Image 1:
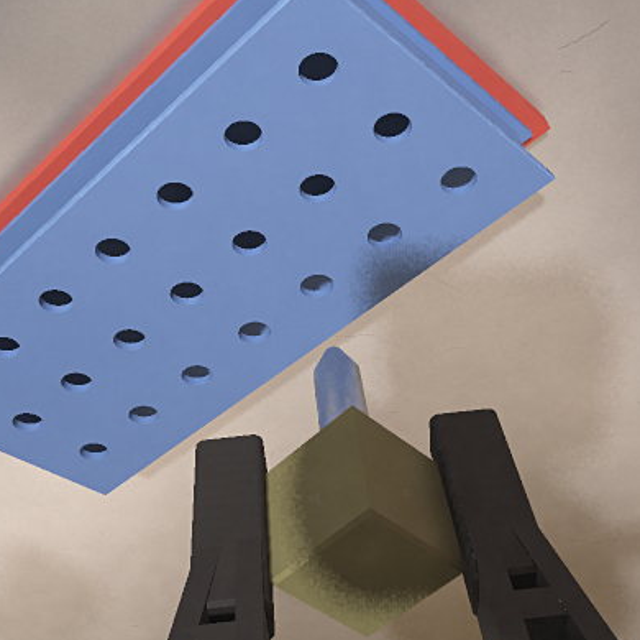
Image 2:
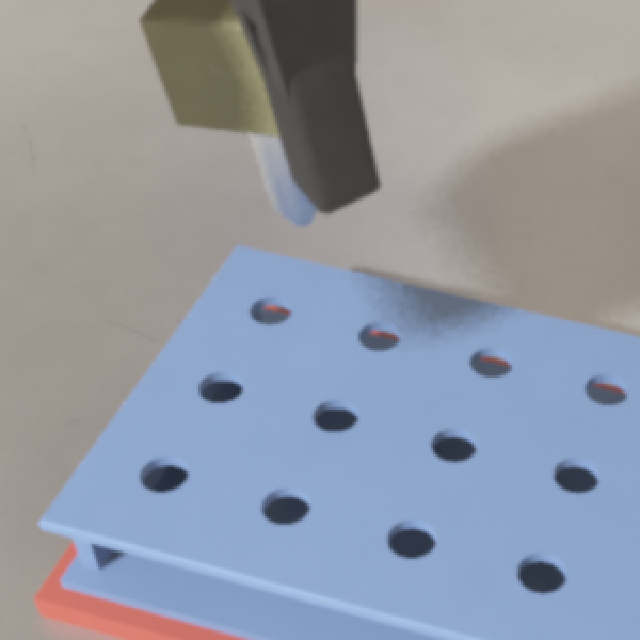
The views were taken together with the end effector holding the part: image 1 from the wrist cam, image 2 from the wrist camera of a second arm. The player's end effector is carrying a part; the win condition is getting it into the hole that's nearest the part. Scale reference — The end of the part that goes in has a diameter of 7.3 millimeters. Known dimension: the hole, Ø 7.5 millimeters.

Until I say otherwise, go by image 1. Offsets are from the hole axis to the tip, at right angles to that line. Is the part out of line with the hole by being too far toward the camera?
Yes
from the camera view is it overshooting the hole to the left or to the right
to the left
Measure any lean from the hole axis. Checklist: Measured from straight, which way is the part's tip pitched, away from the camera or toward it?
The tip is pitched 8.7° away from the camera.
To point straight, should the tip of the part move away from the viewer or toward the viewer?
toward
